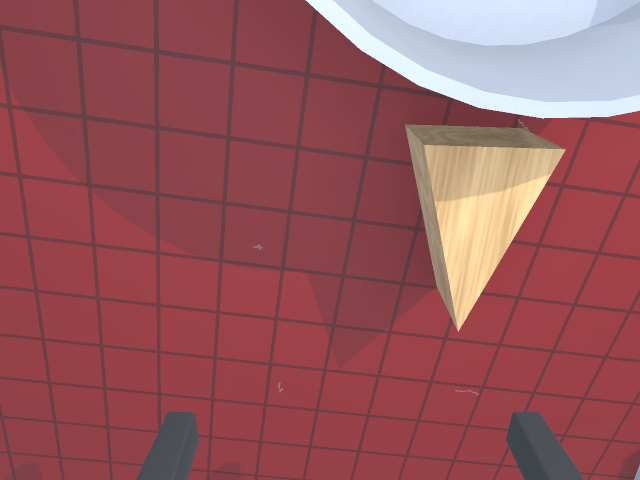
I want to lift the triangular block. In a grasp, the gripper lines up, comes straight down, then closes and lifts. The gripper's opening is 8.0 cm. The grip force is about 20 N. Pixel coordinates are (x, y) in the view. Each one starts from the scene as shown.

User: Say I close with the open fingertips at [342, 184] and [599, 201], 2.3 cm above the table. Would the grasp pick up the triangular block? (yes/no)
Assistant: yes

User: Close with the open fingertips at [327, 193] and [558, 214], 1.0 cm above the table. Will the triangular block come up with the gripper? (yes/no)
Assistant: yes

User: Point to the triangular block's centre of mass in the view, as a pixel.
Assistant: [466, 199]

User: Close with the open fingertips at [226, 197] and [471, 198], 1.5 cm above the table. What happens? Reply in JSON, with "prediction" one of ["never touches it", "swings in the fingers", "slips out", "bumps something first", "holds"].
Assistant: {"prediction": "bumps something first"}
